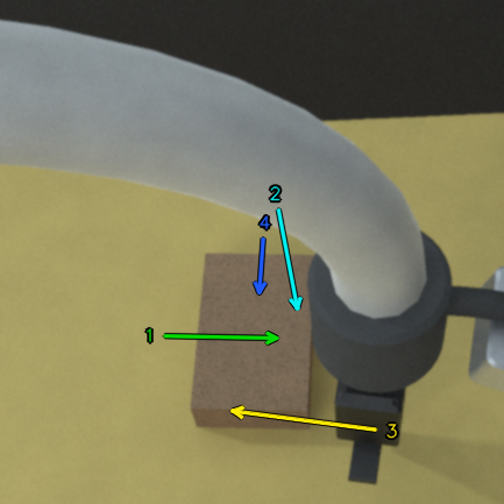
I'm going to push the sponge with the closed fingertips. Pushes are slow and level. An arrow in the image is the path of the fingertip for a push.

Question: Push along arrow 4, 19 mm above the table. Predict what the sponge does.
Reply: It slides along with almost no turn.

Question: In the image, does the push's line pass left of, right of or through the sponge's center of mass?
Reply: Through it

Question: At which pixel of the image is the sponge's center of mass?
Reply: (256, 339)

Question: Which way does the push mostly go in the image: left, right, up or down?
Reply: down

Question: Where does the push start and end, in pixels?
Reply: From (263, 239) to (259, 292)
